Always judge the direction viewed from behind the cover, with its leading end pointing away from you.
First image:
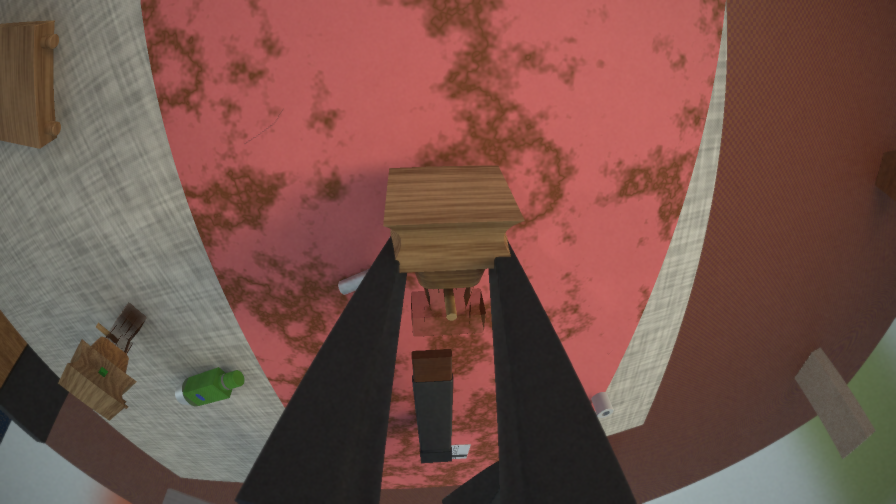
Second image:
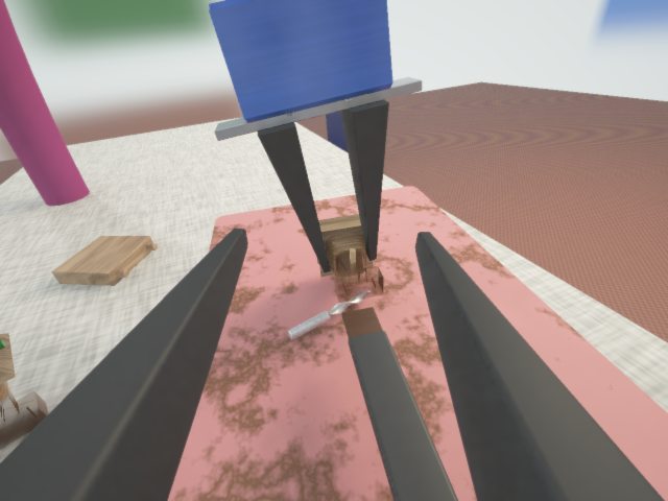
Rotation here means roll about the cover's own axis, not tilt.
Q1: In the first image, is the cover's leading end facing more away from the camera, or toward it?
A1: away
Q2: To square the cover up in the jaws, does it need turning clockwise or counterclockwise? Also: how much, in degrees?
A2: 6 deg clockwise
